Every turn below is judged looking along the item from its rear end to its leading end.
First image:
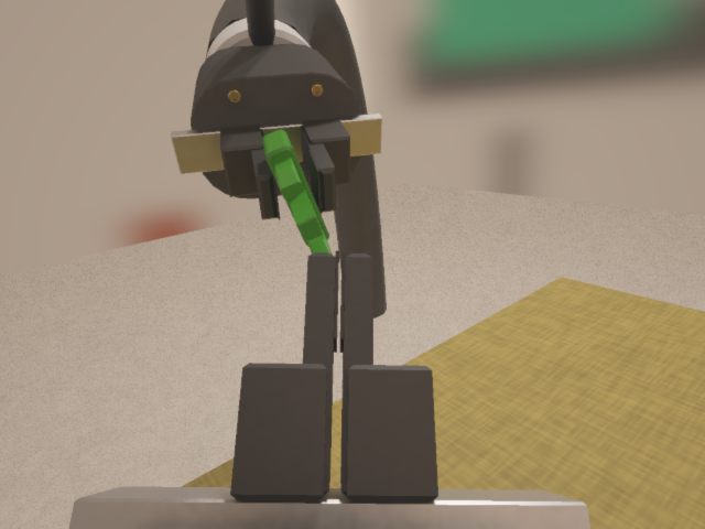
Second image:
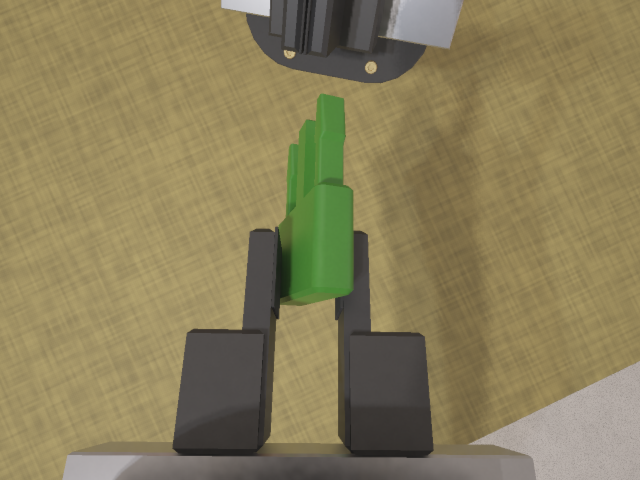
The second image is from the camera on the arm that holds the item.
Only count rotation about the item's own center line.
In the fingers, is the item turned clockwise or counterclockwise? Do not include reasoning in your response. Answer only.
clockwise
